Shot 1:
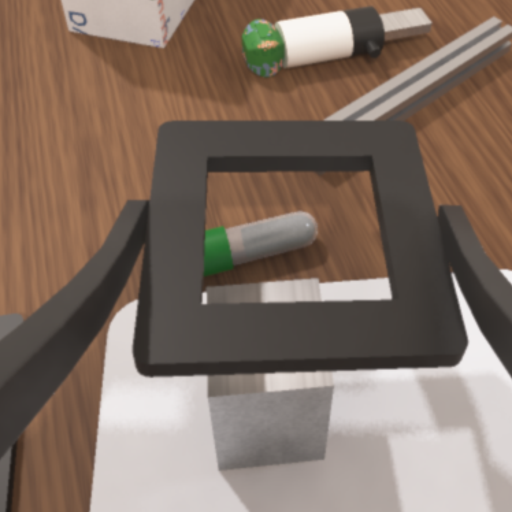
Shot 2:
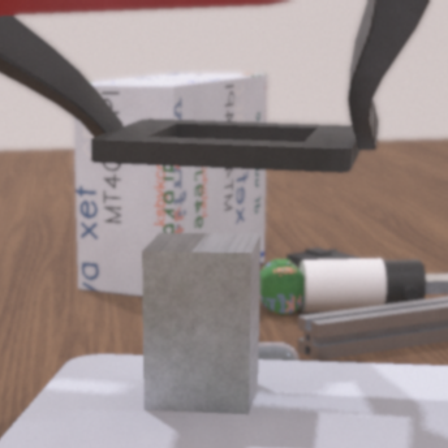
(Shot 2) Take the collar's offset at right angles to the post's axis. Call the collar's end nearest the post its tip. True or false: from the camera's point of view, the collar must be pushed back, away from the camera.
False
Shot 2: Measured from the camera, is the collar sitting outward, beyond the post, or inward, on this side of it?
Outward
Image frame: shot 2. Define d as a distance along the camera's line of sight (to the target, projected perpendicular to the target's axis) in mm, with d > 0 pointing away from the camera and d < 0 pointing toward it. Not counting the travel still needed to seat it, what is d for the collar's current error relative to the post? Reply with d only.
8
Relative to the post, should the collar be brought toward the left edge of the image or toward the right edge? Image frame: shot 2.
It should be brought toward the left edge.
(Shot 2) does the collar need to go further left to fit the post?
yes
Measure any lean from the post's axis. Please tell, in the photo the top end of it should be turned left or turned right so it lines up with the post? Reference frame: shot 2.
left
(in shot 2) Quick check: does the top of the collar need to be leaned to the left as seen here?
Yes.
